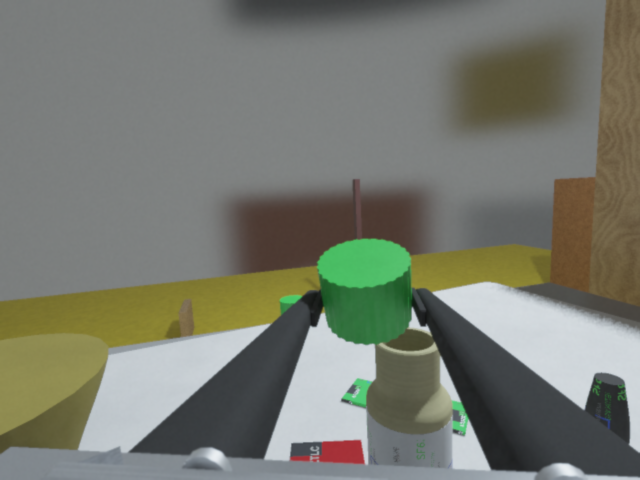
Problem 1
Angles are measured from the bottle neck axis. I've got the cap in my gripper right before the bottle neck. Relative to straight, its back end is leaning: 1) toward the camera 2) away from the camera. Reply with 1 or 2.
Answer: 1
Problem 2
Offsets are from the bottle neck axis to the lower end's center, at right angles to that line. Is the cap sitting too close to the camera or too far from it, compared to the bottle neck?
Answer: Too close
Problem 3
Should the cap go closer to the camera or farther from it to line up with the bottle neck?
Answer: Farther
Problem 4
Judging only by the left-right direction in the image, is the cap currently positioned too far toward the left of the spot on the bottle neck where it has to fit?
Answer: Yes
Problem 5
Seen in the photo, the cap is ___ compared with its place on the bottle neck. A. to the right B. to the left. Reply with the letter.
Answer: B
